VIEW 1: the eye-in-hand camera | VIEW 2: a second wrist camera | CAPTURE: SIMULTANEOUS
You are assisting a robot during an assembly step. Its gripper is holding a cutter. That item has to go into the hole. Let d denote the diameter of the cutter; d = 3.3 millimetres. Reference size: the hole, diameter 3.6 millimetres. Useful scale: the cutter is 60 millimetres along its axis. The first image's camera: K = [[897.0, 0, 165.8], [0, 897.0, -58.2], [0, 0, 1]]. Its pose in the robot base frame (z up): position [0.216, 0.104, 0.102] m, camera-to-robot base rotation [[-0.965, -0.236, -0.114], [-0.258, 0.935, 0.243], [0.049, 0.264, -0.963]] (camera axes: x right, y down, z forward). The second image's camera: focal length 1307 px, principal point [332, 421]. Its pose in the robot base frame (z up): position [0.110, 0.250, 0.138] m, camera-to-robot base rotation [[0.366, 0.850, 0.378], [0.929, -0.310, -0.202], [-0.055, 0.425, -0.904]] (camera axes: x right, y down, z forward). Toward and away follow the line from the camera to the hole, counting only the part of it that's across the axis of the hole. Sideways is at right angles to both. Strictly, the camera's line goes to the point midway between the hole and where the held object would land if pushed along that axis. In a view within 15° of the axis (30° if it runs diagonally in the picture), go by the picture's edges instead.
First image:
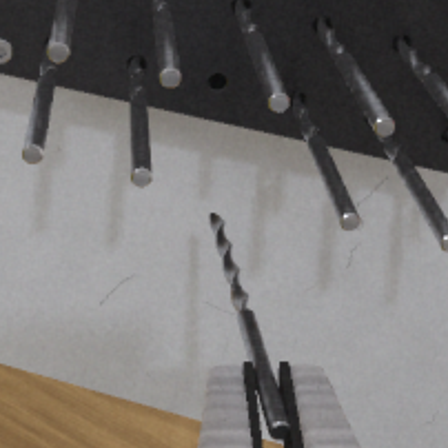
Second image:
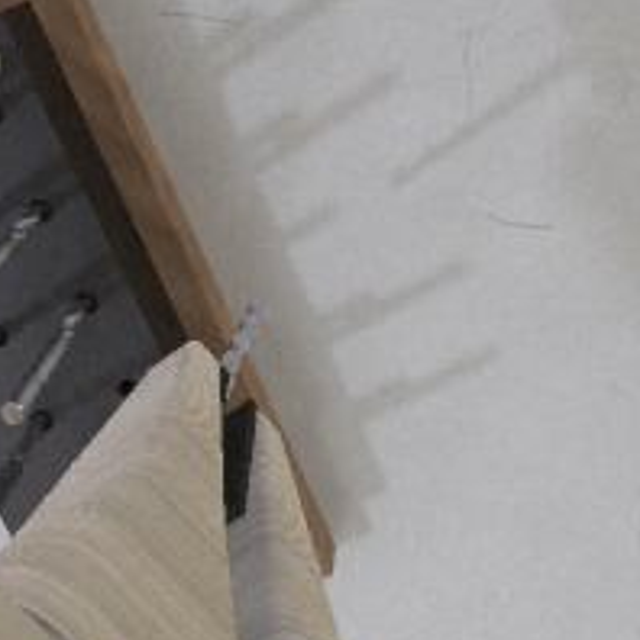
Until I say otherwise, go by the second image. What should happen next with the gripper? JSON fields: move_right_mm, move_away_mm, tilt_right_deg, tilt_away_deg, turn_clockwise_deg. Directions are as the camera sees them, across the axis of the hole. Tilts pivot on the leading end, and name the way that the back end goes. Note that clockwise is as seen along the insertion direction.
{"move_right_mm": -15.3, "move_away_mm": 25.3, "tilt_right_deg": 4, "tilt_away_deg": 0, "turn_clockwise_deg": 0}
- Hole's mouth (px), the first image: [217, 82]
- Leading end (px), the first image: [216, 217]
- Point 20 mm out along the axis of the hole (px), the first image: [229, 127]
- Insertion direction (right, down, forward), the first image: [-0.05, -0.26, 0.96]
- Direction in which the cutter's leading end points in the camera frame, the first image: [-0.10, -0.23, 0.97]
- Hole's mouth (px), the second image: [128, 390]
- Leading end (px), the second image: [261, 304]
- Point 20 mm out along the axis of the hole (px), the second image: [104, 440]
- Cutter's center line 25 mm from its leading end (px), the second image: [233, 358]
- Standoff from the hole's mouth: 3 mm
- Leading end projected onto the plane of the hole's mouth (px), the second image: [263, 299]
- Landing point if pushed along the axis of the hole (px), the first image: [214, 210]
